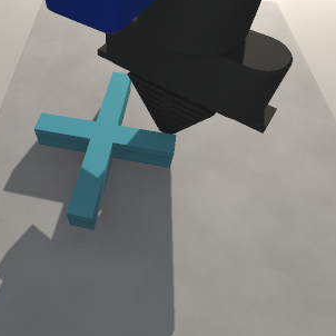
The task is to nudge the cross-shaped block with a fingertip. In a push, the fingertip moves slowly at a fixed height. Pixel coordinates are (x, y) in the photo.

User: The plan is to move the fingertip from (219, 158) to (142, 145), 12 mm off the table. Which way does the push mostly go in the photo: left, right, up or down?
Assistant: left

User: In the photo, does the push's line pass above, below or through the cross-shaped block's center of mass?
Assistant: Through it

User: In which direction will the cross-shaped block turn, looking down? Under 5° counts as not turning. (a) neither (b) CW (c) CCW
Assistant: a
